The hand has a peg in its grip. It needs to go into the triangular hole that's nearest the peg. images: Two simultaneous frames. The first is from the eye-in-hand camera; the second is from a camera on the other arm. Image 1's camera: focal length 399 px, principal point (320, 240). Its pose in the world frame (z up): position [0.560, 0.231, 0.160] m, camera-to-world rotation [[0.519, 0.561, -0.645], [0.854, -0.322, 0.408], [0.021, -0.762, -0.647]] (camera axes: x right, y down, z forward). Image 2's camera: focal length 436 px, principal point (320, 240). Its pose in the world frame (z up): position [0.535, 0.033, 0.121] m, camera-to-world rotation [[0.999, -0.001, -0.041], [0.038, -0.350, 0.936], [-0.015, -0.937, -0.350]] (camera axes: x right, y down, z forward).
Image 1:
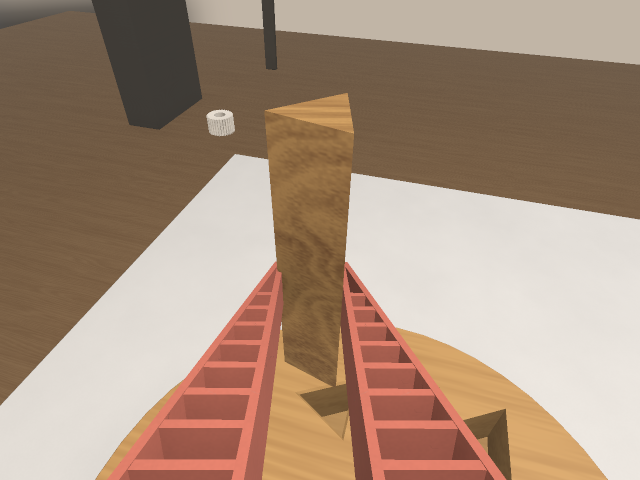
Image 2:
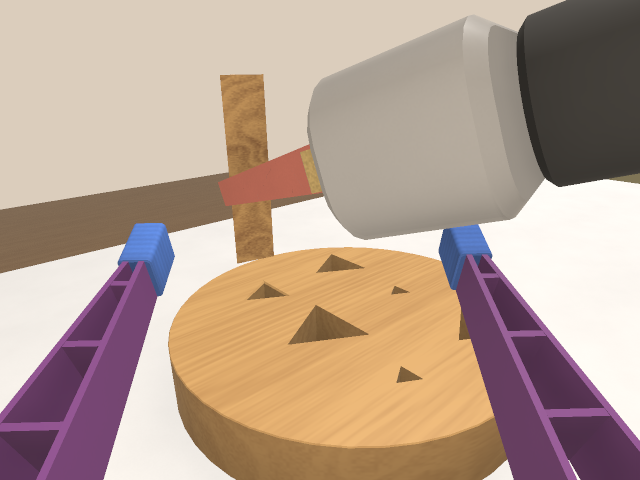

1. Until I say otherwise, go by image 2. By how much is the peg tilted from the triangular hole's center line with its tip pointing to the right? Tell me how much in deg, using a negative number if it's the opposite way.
0

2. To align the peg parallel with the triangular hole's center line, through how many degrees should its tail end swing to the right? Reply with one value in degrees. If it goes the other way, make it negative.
0

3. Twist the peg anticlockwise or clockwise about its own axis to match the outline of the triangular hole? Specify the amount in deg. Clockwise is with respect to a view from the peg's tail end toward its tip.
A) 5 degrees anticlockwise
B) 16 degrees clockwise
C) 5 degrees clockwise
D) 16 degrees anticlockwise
B

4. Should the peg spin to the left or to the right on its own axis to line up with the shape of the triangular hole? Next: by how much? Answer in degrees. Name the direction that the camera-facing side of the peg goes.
Left, 16 degrees

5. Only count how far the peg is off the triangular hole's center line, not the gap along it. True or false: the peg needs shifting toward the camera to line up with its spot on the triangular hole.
False

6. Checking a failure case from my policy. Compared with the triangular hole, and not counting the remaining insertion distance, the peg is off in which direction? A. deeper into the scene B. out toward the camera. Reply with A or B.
B
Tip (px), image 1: (318, 361)
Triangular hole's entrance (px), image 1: (331, 402)
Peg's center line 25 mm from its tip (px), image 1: (318, 323)
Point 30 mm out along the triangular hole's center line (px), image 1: (334, 364)
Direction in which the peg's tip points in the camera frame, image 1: [-0.01, 0.76, 0.65]
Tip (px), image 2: (252, 256)
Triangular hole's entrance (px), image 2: (265, 291)
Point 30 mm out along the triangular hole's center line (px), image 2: (262, 248)
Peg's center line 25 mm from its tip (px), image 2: (249, 217)
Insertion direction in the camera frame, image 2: [0.02, 0.94, 0.35]
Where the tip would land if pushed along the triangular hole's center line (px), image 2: (255, 294)
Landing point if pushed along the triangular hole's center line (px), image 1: (317, 395)

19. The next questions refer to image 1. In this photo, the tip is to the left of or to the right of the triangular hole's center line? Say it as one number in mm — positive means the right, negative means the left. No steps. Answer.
-6.8

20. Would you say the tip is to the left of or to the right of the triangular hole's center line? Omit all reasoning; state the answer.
Left
